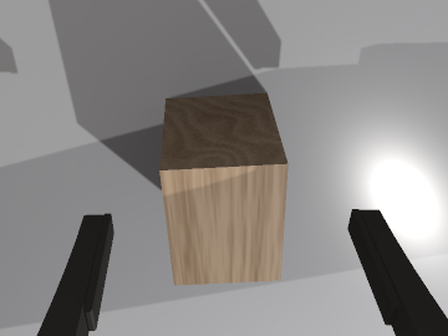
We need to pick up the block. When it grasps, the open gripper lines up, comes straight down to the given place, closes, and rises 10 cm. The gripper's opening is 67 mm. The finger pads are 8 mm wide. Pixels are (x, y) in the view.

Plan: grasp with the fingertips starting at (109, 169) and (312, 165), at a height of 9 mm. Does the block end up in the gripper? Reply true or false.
true
